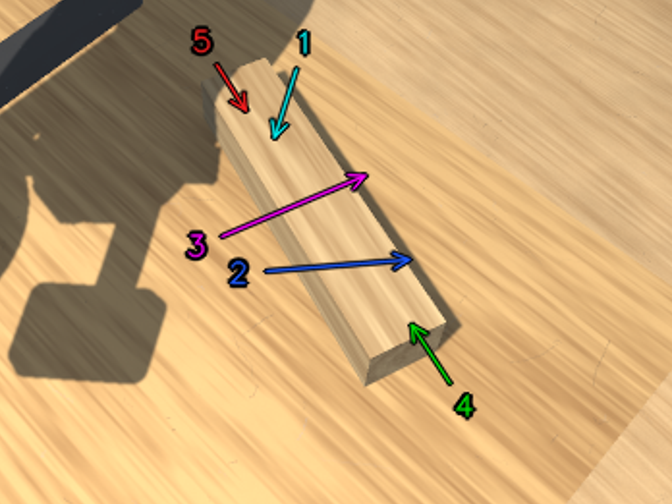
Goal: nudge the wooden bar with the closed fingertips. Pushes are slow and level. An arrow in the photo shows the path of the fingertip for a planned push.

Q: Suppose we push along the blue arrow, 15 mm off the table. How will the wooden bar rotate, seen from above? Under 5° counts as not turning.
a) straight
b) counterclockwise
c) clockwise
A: b
